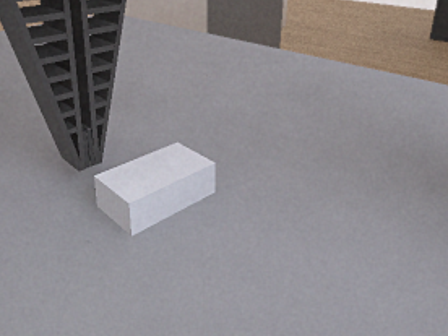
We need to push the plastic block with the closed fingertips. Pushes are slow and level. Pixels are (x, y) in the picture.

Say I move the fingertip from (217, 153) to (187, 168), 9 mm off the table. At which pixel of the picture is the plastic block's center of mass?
(156, 184)

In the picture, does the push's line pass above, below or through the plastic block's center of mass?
Through it

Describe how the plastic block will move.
It slides along with almost no turn.
